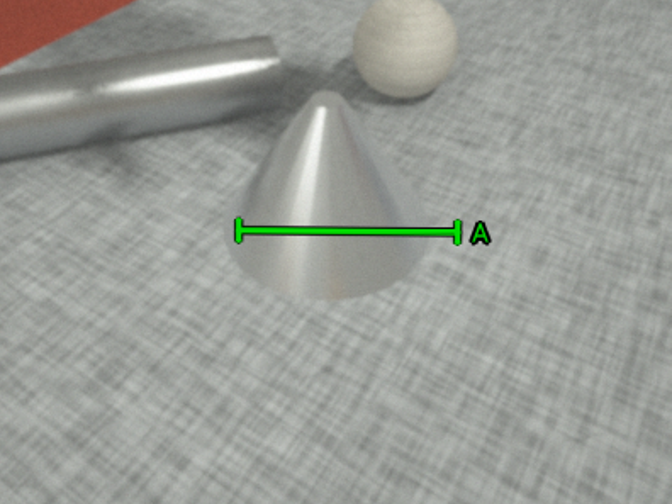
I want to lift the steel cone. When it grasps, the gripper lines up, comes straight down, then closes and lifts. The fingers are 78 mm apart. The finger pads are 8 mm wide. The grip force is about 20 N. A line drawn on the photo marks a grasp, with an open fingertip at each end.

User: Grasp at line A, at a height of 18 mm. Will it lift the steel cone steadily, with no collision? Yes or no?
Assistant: No
